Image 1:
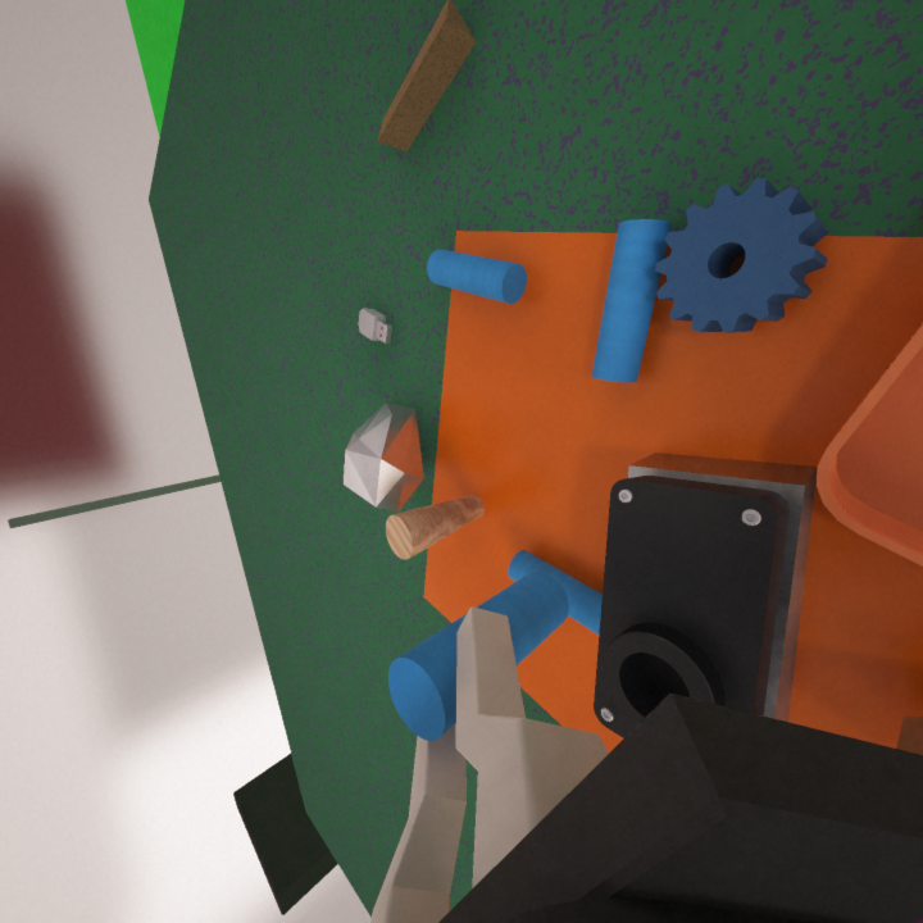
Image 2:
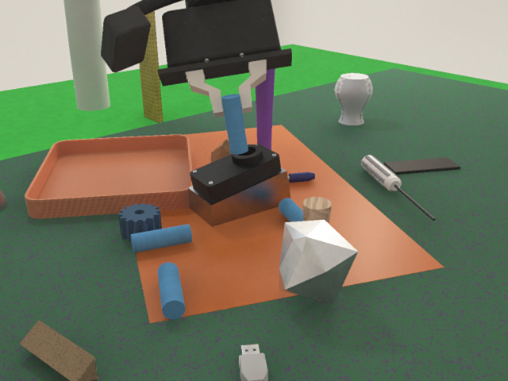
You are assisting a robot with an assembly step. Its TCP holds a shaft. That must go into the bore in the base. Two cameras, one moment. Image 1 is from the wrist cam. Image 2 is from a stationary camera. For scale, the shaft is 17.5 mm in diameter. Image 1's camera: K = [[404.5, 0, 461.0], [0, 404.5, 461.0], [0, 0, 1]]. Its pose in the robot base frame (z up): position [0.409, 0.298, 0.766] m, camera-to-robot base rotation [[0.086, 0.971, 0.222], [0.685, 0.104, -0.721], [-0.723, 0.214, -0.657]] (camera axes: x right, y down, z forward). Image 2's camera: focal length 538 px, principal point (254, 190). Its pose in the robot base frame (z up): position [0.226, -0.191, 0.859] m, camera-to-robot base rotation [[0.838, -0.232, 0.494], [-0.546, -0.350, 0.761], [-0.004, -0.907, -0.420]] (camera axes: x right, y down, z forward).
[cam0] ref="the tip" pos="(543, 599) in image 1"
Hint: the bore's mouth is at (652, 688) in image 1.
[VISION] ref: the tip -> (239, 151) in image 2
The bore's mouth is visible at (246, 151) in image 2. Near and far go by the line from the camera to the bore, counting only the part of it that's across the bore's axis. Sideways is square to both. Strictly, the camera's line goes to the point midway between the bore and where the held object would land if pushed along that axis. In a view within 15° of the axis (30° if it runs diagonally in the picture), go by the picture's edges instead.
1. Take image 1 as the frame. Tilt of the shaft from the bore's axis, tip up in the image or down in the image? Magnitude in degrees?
up, 7.6°

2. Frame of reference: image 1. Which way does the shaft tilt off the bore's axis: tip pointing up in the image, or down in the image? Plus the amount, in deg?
up, 7.6°
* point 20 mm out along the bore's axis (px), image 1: (622, 721)
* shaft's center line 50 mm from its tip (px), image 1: (429, 687)
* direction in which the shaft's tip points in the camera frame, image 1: [0.65, -0.13, 0.75]
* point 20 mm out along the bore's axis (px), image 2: (243, 133)
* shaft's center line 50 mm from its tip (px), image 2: (231, 100)
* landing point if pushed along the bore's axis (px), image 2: (242, 167)
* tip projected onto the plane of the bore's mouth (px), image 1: (574, 584)
